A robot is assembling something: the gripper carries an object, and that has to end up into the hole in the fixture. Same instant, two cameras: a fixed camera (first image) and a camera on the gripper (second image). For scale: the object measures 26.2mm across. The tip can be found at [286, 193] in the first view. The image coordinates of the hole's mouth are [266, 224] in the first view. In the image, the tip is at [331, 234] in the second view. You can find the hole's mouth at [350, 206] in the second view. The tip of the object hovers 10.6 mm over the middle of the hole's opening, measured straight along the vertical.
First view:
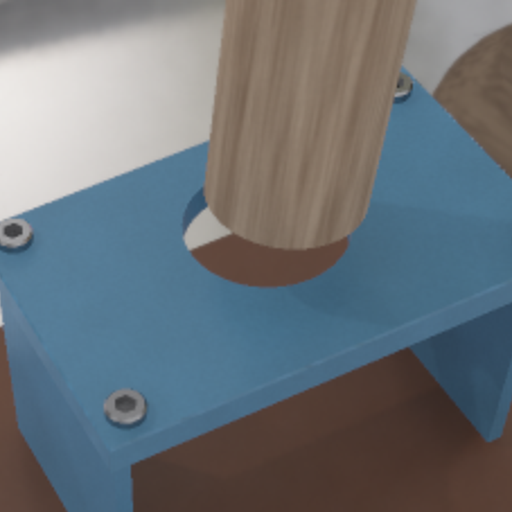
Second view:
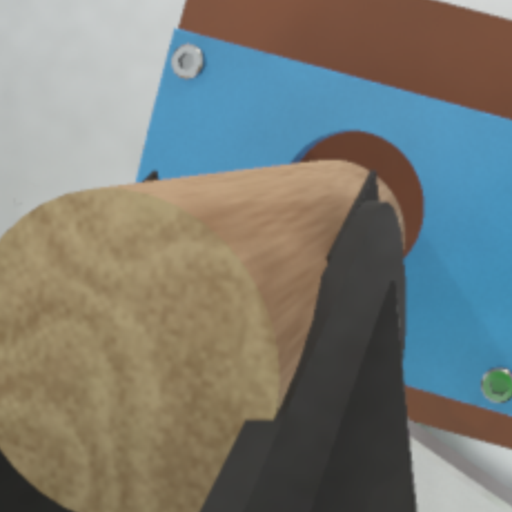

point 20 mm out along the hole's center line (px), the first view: [273, 131]
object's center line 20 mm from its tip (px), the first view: [304, 87]
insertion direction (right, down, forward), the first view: [0.08, 0.55, 0.83]
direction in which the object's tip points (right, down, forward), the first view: [0.00, 0.60, 0.80]
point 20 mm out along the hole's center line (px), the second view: [321, 212]
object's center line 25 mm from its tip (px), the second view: [305, 249]
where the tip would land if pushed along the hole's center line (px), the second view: [346, 229]
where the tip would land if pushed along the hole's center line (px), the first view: [282, 241]

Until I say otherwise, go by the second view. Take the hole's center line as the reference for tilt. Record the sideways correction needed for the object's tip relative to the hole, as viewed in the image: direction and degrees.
Right, 6°

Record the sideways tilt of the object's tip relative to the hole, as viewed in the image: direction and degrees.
Left, 6°

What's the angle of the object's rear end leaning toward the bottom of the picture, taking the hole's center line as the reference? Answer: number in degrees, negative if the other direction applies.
0

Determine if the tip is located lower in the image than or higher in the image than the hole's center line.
lower

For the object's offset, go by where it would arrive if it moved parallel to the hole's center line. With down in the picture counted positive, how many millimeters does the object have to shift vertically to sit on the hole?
-4 mm

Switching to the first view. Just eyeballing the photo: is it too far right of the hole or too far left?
It's too far right.

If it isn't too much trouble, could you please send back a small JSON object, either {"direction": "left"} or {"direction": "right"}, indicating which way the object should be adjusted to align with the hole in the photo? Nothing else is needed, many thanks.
{"direction": "left"}

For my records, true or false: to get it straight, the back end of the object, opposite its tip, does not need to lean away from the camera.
True
